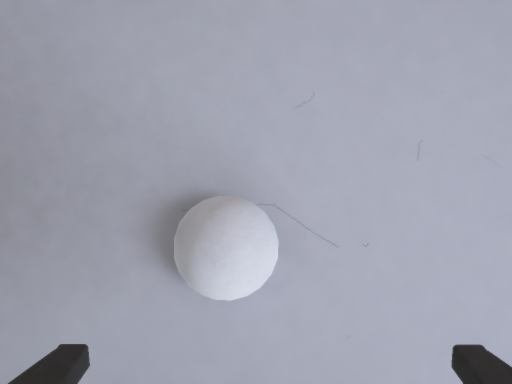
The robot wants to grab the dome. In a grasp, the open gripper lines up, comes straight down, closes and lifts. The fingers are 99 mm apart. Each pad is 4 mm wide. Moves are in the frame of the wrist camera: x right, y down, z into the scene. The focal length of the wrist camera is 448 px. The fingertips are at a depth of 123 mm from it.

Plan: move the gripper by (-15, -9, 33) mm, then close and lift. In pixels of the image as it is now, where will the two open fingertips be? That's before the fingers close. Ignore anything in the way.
(81, 295) and (365, 295)

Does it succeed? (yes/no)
no

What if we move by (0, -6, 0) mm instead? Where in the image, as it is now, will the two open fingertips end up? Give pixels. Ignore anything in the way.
(89, 334) and (451, 334)
